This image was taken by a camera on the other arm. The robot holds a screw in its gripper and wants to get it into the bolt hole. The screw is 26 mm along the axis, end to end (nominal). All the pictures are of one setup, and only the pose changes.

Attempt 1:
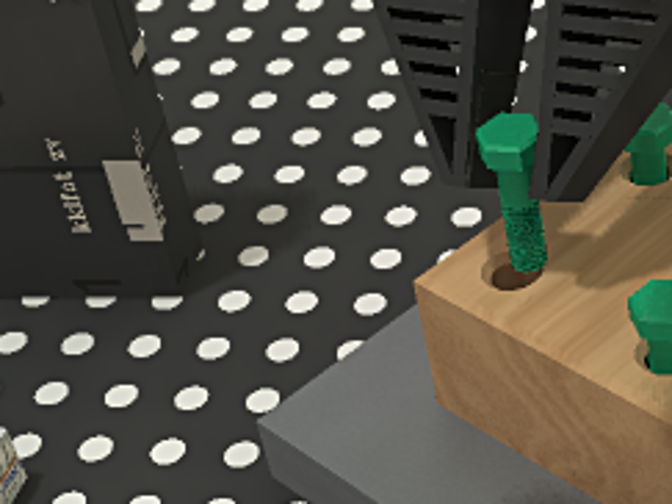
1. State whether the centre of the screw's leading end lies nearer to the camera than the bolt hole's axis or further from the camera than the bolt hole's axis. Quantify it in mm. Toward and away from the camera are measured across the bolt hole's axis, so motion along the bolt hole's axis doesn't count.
0 mm
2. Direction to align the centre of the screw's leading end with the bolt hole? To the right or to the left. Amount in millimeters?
3 mm left
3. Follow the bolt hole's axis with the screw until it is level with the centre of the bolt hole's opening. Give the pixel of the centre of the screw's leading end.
[529, 266]

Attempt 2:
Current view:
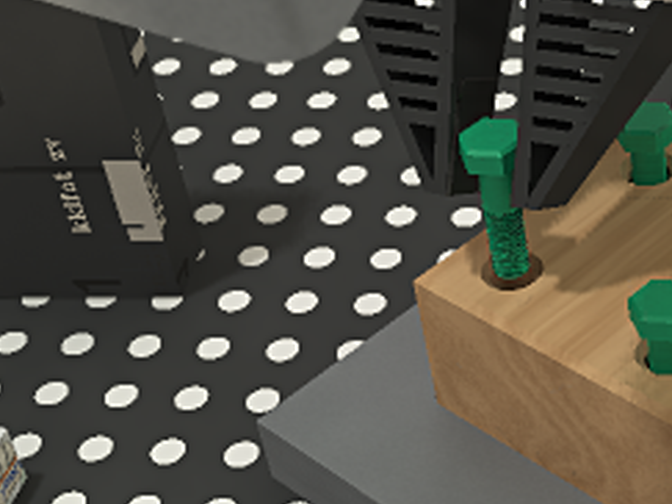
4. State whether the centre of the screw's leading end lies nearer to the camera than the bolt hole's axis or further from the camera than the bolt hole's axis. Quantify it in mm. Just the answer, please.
0 mm
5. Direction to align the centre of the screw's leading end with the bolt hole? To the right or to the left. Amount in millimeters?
0 mm
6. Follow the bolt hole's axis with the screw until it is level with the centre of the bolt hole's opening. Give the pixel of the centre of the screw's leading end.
[511, 270]
